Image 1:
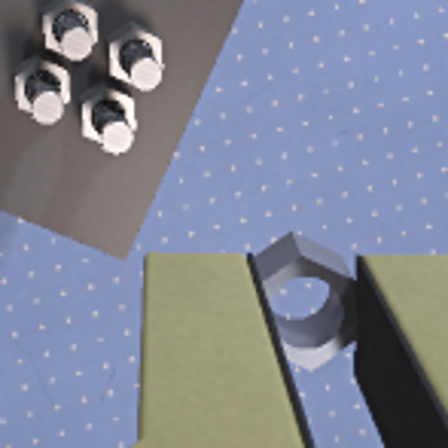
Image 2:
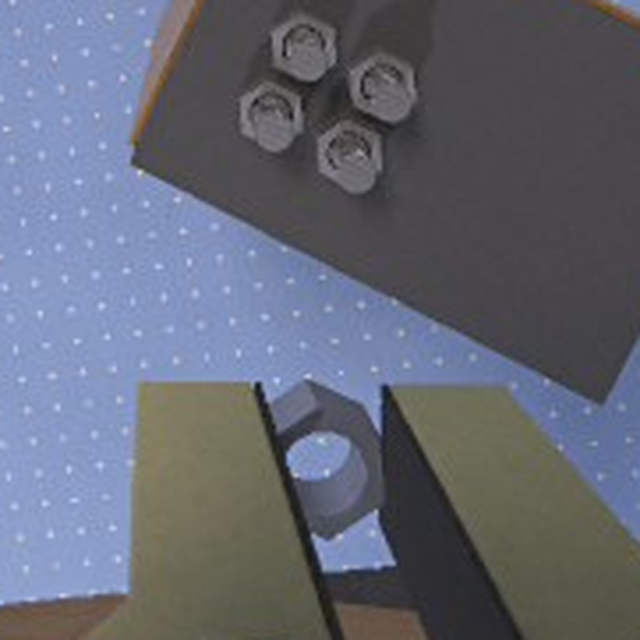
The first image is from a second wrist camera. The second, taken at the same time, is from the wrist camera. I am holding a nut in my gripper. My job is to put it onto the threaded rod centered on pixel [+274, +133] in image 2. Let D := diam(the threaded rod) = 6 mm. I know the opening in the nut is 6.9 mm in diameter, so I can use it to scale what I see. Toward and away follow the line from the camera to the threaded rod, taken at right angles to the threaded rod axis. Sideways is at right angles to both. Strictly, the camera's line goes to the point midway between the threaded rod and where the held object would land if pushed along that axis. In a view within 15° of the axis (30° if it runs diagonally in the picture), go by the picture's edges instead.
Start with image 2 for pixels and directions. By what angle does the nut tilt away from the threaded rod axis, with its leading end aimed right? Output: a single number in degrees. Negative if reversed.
-7
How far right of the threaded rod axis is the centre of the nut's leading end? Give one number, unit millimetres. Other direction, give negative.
-1.3
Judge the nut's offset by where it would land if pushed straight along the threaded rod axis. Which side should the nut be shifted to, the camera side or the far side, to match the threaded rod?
The camera side, 4.0 mm.
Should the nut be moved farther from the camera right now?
No
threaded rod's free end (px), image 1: [146, 74]
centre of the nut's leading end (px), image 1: [295, 284]
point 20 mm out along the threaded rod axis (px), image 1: [169, 116]
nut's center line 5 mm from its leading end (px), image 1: [306, 312]
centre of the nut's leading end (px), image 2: [310, 439]
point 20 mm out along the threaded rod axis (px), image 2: [281, 176]
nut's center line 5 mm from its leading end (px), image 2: [323, 473]
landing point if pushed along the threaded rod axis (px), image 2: [270, 160]
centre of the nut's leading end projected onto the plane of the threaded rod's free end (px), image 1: [149, 50]
